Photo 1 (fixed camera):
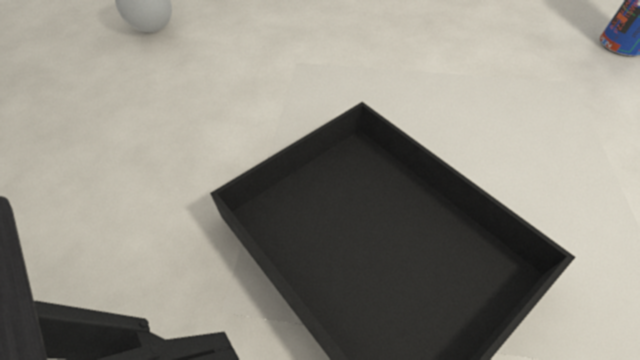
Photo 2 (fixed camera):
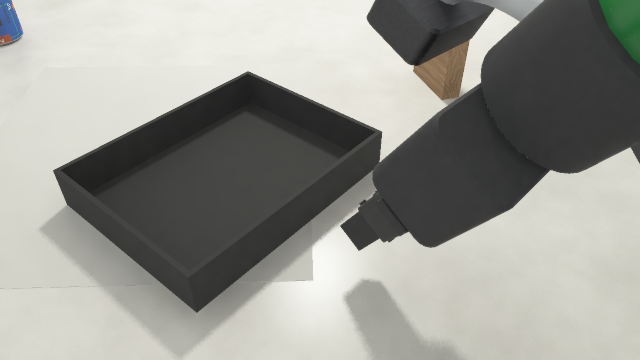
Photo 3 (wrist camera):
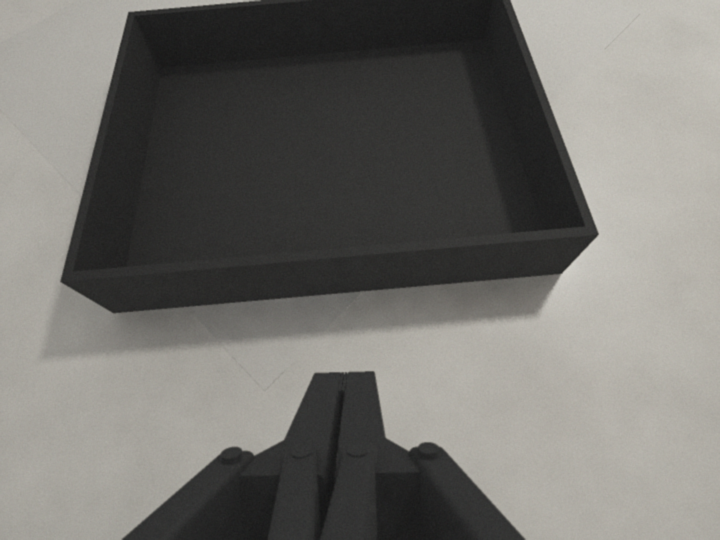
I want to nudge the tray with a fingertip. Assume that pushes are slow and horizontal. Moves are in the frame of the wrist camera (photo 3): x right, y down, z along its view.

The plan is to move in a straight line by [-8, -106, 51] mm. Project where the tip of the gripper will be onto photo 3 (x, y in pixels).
[332, 139]

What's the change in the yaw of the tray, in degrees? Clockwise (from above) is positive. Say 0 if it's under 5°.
0

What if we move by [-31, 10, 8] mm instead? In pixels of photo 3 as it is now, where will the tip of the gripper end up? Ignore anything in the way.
[260, 421]
